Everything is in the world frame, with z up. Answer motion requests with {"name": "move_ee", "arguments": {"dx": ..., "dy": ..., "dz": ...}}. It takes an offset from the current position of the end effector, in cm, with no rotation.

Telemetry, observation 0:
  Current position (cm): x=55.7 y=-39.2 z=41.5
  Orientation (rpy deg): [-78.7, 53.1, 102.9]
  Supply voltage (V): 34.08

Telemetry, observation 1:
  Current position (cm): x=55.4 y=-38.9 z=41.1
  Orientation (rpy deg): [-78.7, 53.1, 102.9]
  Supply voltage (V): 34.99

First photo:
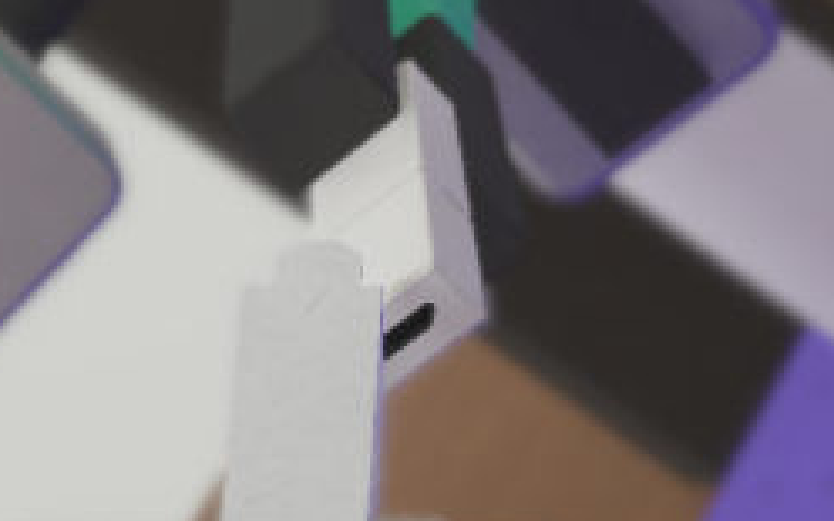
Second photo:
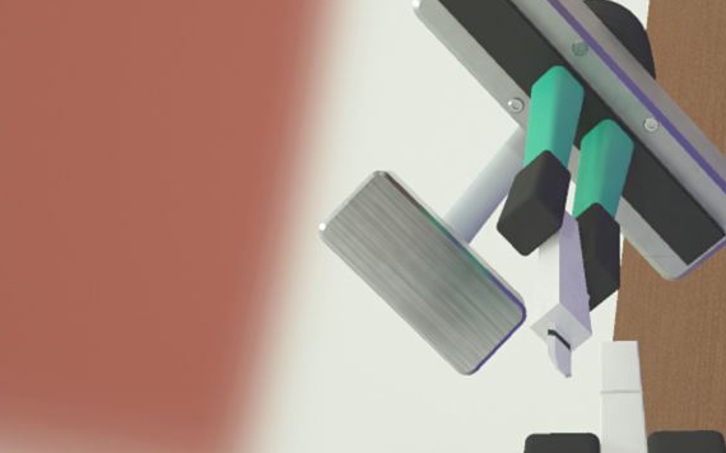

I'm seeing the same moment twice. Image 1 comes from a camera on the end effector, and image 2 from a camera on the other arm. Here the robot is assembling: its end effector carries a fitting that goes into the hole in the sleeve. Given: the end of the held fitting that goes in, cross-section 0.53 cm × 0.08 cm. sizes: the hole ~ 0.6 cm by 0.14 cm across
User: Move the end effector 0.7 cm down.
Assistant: {"name": "move_ee", "arguments": {"dx": 0.0, "dy": 0.0, "dz": -0.7}}
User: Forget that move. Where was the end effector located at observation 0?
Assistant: x=55.7 y=-39.2 z=41.5
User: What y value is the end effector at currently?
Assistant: -38.9 cm
